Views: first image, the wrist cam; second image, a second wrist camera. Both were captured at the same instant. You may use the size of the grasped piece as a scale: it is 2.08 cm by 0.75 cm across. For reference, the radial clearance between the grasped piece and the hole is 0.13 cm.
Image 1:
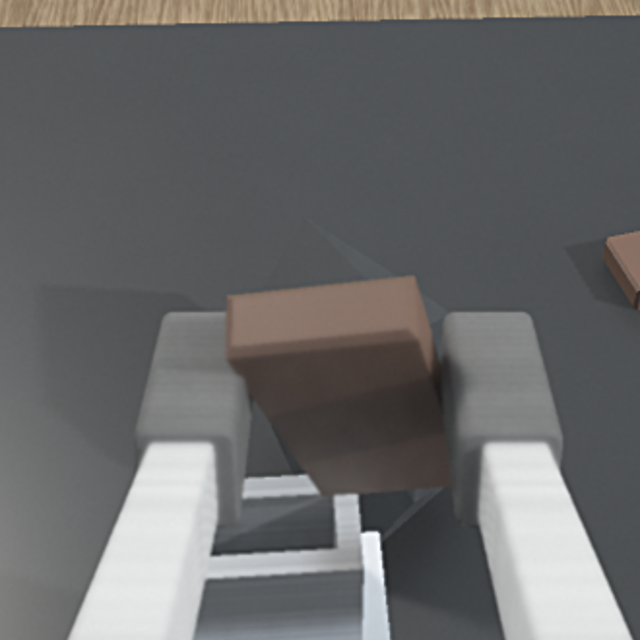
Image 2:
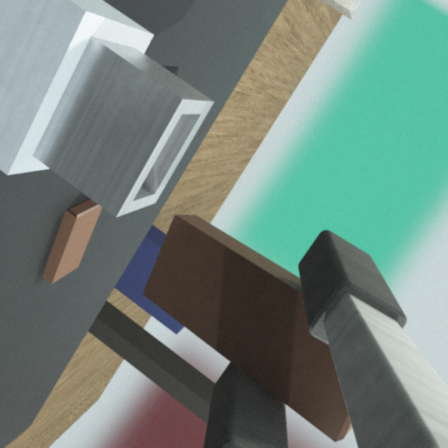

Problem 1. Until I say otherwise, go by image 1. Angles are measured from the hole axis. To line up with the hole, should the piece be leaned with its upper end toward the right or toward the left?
Its upper end should be leaned toward the right.
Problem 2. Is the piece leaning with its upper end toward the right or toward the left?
Its upper end is leaning toward the left.
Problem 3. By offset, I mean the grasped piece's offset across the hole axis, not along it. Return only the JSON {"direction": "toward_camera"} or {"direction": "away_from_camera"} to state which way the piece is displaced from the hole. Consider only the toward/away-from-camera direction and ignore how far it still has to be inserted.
{"direction": "away_from_camera"}
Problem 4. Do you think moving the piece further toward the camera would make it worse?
No
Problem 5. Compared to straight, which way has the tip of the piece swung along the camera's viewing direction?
Away from the camera
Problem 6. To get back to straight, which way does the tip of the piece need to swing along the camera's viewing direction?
Toward the camera
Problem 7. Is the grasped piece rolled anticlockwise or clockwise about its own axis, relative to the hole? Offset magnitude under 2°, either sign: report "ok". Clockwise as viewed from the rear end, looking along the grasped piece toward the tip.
clockwise
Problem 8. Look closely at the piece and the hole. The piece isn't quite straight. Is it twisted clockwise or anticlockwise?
clockwise
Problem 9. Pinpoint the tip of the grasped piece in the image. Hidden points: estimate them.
[393, 468]
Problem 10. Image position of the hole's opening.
[258, 525]
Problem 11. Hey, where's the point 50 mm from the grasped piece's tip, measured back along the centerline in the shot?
[327, 331]
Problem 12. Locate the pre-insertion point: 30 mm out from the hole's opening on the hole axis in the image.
[248, 398]
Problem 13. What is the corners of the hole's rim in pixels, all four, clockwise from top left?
[181, 501], [333, 492], [338, 548], [180, 558]
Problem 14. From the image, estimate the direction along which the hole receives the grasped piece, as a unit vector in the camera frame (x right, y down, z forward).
[0.00, 0.71, 0.71]
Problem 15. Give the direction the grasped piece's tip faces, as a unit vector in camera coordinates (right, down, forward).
[0.18, 0.44, 0.88]
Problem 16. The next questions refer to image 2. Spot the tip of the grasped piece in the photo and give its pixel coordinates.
[167, 252]
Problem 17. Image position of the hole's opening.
[167, 156]
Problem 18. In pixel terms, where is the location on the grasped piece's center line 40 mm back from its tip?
[303, 345]
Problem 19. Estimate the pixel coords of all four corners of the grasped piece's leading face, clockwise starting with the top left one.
[173, 216], [189, 216], [160, 285], [144, 288]
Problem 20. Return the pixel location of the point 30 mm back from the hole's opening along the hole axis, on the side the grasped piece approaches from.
[273, 231]
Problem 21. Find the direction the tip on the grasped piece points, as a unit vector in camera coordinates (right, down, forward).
[-0.81, -0.40, 0.43]
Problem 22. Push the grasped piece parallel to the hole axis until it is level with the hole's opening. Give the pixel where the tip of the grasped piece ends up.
[129, 224]
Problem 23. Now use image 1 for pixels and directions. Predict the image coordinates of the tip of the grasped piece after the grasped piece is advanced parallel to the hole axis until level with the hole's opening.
[390, 512]
